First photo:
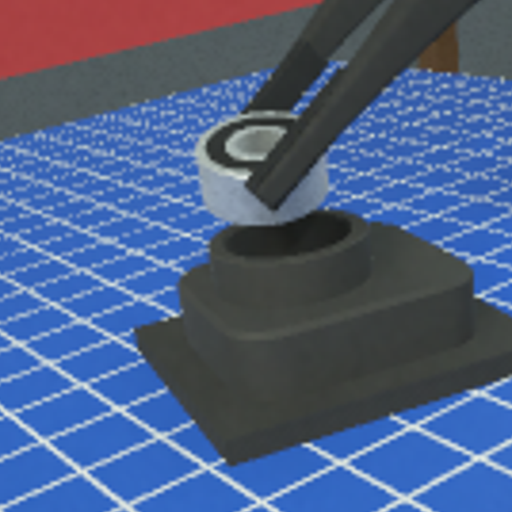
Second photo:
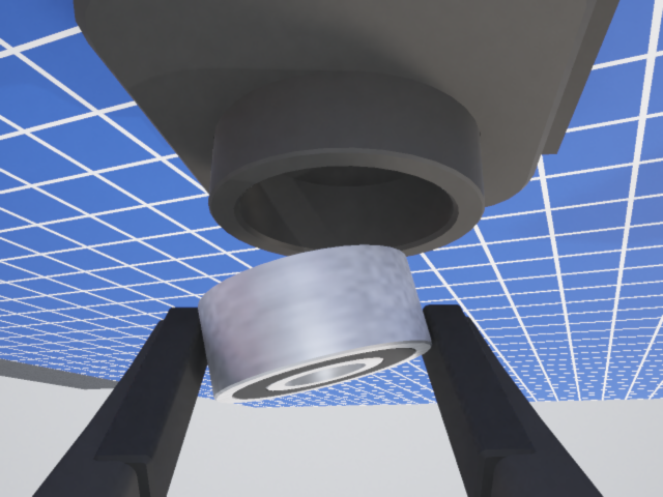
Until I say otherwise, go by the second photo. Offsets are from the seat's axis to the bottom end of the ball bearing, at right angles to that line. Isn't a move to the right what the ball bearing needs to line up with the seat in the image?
Yes
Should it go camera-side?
Yes.
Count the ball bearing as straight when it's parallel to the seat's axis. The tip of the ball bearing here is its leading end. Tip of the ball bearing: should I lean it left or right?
Right.
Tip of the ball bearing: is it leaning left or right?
Left.
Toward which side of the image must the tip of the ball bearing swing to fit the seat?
Right
